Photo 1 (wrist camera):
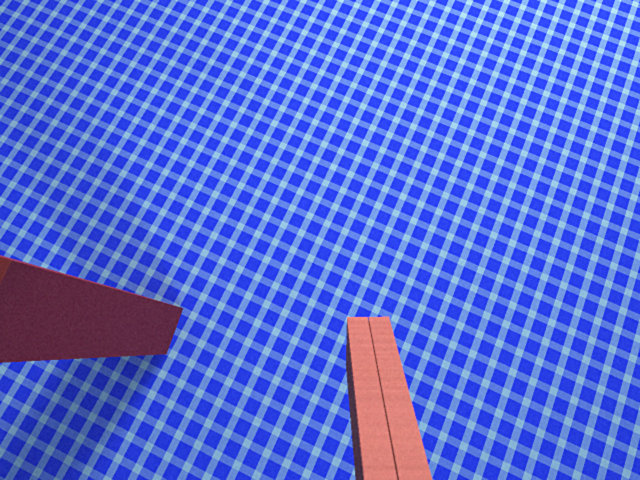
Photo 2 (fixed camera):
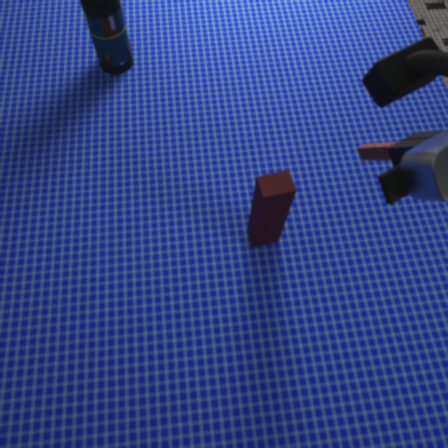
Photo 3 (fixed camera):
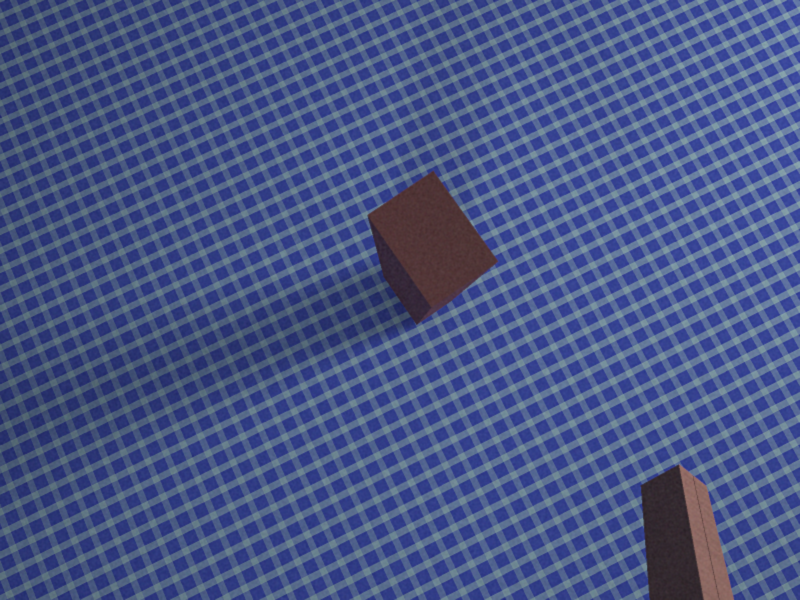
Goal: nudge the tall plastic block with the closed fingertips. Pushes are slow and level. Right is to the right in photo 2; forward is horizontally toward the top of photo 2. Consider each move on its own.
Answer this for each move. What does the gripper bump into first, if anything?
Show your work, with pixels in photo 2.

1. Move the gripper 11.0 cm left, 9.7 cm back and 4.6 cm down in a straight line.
Path of the gripper's tip: [361, 152] to [243, 265]
Height above the table: 10.6 cm to 6.0 cm
Nothing is in the way.
Answer: Nothing

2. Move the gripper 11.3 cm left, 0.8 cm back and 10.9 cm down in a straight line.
Path of the gripper's tip: [361, 152] to [236, 211]
Height above the table: 10.6 cm to -0.2 cm
After 9.7 cm, a finger hits the tall plastic block at [287, 193].
Answer: The tall plastic block

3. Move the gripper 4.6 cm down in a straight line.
Path of the gripper's tip: [361, 152] to [347, 178]
Height above the table: 10.6 cm to 6.0 cm
Nothing is in the way.
Answer: Nothing
